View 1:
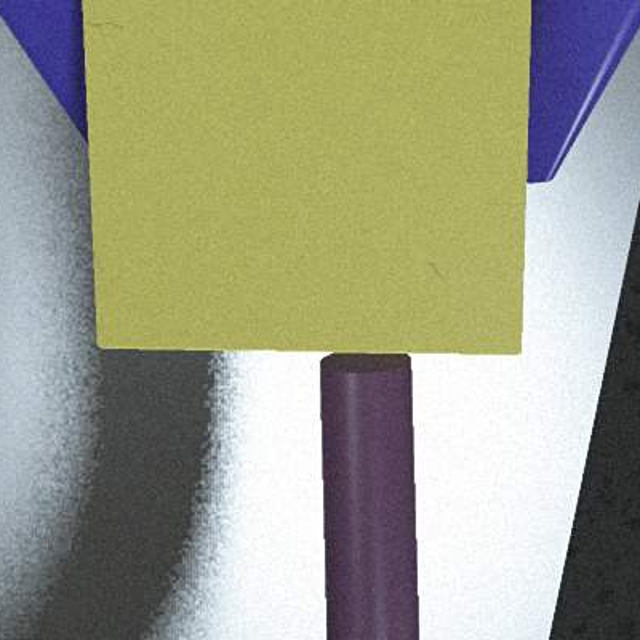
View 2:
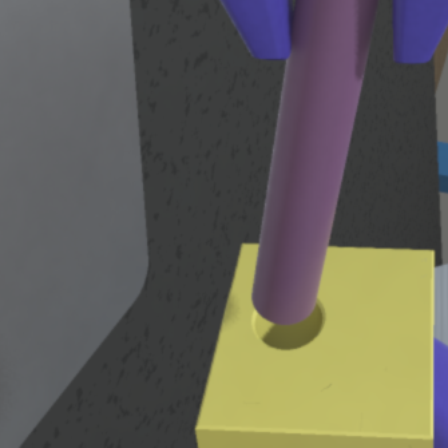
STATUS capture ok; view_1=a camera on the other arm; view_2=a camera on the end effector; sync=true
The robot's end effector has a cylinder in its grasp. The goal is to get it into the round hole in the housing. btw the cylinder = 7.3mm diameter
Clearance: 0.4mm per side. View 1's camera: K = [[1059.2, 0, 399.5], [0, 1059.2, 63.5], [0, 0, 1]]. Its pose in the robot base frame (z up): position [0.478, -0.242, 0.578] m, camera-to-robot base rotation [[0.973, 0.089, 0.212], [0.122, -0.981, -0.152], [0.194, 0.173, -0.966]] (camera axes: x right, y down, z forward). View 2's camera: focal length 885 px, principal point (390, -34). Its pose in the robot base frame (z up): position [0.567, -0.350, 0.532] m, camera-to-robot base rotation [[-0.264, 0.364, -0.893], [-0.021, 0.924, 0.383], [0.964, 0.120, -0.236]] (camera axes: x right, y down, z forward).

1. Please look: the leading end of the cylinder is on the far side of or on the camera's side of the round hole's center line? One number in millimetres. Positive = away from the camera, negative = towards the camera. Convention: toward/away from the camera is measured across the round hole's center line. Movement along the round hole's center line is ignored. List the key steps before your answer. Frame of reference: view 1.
View 1: tip at (365, 360), round hole at (317, 256)
View 2: tip at (284, 296), round hole at (288, 318)
Let g be the gap along the axis, d the offset away from view 1's camera, and s the offset to the right in view 1
s ≈ 3.7 mm
In view 1 it looks 8.1 mm out along the axis: 0.94 g - 0.34 d + 0.01 s = 8.1
In view 2 it looks -0.3 mm across the axis (right is positive): -0.96 d - 0.29 s = -0.3
Solving: g = 8.3 mm, d = -0.8 mm
So: -0.8
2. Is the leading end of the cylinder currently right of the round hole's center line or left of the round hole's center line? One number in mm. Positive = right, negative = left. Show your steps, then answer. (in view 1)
Tip at (365, 360), round hole at (317, 256)
Gap along the axis ≈ 8.3 mm
Pushed straight in, it lands at (365, 259)
Its miss has a component of 48.0 px right
Scale that way ≈ 12.98 px/mm
Offset = 48.0 / 12.98 = 3.7 mm
So: 3.7
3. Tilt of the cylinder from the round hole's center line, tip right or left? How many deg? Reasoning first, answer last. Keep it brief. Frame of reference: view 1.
Tip at (365, 360)
10 mm back along its center line: (369, 488)
If it were straight, that would be at (365, 478)
The difference has a component of 3.0 px right
At about 12.68 px/mm, that's 3.0 / 12.68 = 0.2 mm
Its rear end leans asin(0.2 / 10) = 1° that way, so its tip points left
So: 1 deg left
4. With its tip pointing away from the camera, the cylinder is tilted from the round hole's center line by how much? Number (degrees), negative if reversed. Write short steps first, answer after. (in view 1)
Tip at (365, 360)
10 mm back along its center line: (369, 488)
If it were straight, that would be at (365, 478)
The difference has a component of 12.7 px towards the camera
At about 7.03 px/mm, that's 12.7 / 7.03 = 1.8 mm
Its rear end leans asin(1.8 / 10) = 10° that way, so its tip points away from the camera
So: 10
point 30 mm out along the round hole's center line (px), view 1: (320, 605)
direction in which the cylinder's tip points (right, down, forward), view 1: [-0.03, -1.00, 0.02]
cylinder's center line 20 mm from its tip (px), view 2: (307, 168)
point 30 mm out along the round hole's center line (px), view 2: (273, 121)
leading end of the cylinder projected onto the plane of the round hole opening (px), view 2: (288, 345)
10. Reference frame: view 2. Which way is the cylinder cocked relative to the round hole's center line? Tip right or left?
left
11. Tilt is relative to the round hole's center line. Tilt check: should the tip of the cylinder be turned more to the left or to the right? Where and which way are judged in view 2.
right
